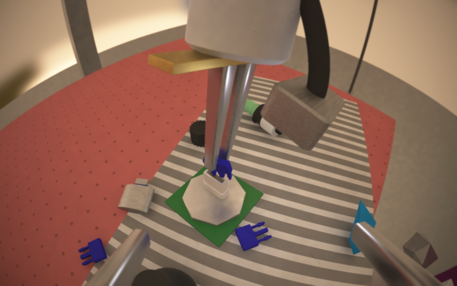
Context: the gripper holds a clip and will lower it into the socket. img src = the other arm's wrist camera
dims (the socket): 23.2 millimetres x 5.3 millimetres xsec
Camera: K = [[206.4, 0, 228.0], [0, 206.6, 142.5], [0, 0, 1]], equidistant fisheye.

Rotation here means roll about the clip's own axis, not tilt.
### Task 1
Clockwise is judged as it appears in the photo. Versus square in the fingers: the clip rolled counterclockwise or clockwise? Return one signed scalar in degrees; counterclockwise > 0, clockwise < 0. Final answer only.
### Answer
21

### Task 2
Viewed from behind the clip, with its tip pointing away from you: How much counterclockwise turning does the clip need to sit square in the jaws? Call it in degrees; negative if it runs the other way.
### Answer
-21

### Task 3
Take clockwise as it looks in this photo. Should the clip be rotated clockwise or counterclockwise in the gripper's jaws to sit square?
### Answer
clockwise

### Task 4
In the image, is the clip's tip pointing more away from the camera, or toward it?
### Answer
away
